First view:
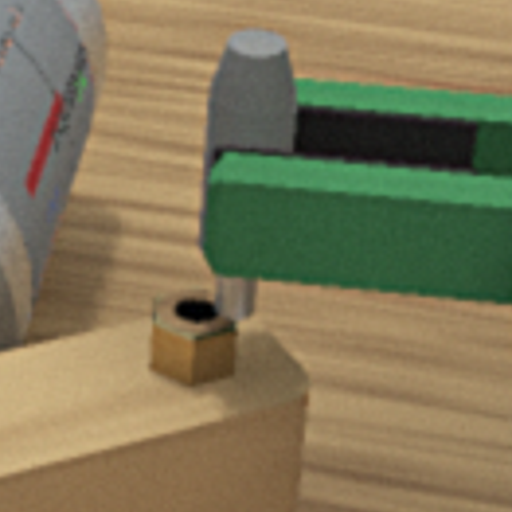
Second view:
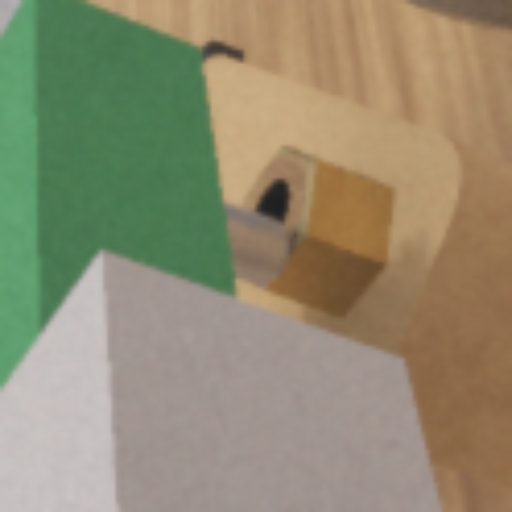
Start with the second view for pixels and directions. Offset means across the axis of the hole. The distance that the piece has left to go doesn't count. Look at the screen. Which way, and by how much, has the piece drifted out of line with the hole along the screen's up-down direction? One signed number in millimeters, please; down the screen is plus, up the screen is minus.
+3.1 mm
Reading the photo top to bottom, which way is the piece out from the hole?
Toward the bottom
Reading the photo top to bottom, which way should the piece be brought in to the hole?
Toward the top
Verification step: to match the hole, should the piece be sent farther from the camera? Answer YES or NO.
YES
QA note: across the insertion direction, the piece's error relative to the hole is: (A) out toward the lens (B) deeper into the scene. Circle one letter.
A
